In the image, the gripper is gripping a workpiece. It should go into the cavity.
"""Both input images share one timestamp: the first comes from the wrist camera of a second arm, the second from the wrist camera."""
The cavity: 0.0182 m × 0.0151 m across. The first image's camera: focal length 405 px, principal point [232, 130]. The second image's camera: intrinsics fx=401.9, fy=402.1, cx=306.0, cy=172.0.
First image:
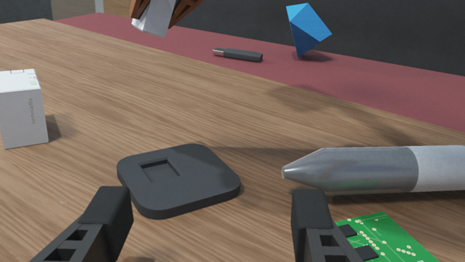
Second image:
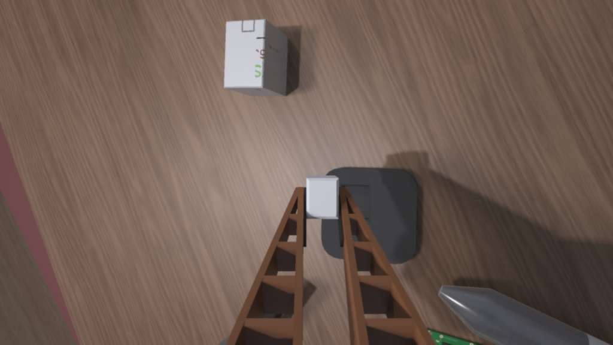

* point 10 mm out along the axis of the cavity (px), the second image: [351, 204]
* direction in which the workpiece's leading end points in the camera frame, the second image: [0.00, -0.04, 1.00]
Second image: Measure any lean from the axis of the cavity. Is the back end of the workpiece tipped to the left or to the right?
right
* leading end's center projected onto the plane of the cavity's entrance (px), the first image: [150, 158]
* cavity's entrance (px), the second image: [355, 202]
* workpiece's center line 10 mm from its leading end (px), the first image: [153, 10]
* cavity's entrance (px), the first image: [160, 168]
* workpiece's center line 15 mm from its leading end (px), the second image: [322, 197]
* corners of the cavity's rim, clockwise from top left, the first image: [140, 163], [167, 157], [181, 174], [152, 181]
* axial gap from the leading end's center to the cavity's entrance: 67.3 mm
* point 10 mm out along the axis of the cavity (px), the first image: [160, 151]
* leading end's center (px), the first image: [147, 31]
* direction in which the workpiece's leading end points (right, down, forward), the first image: [-0.33, 0.91, 0.26]
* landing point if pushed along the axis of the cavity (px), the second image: [354, 182]
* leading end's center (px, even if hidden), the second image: [320, 193]
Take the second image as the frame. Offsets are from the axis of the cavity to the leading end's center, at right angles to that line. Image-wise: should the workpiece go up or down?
Down
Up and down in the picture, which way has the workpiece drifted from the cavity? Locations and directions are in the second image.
Up
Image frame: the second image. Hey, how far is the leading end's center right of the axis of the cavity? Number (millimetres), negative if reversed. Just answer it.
-0.6
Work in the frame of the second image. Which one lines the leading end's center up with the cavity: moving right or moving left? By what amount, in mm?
0.6 mm right
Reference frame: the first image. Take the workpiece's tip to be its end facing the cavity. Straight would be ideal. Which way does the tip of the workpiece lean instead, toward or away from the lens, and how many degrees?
Toward the lens, 7°
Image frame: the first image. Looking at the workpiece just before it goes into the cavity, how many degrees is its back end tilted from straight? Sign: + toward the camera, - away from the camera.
-7°
